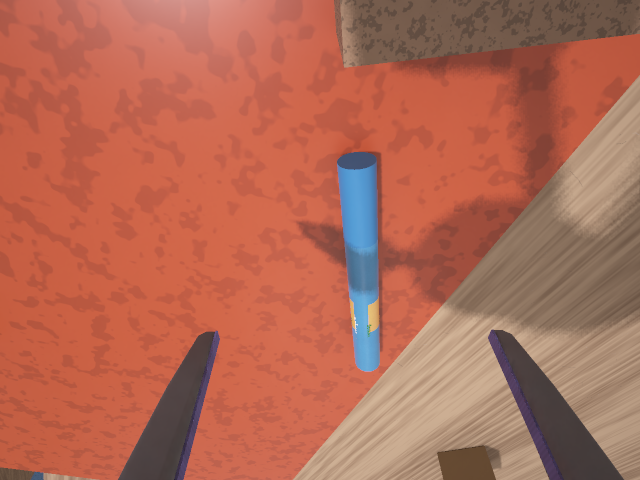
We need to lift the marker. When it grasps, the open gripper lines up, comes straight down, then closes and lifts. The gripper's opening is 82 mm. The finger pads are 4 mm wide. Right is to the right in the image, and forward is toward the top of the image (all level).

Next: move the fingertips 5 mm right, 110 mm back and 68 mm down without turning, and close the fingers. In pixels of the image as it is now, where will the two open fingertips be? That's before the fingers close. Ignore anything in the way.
[279, 356] and [408, 355]

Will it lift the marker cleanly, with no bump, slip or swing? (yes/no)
yes

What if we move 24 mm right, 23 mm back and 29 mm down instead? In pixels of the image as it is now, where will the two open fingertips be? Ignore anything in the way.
[302, 310] and [504, 310]

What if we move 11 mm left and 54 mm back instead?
[213, 420] and [422, 419]

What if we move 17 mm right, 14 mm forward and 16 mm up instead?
[263, 351] and [596, 350]

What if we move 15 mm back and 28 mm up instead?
[205, 457] and [512, 456]

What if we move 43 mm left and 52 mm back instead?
[131, 419] and [340, 418]
